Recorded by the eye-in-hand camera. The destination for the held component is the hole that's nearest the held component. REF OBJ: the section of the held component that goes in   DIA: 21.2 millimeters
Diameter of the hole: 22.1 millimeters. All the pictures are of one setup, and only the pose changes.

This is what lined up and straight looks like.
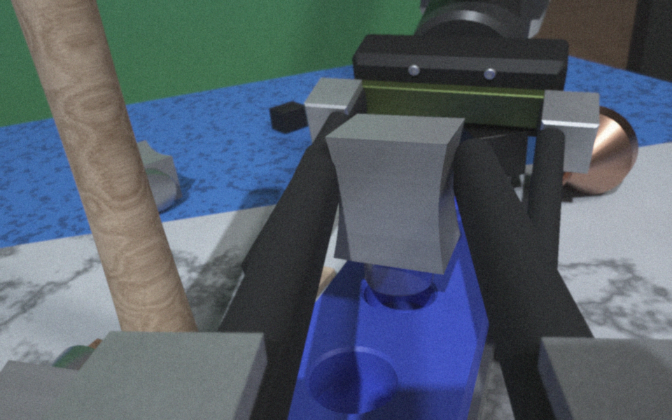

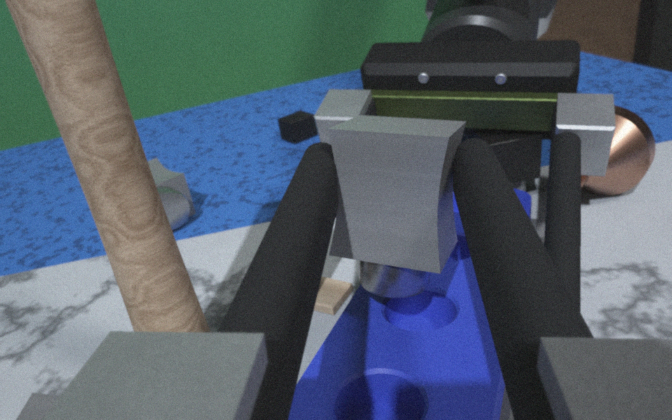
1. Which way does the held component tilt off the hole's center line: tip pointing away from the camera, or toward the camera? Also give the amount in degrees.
Toward, 6 degrees
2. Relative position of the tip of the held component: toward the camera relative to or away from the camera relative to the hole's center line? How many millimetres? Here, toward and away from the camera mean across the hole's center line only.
Away, 0.1 mm
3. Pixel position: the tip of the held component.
(394, 282)
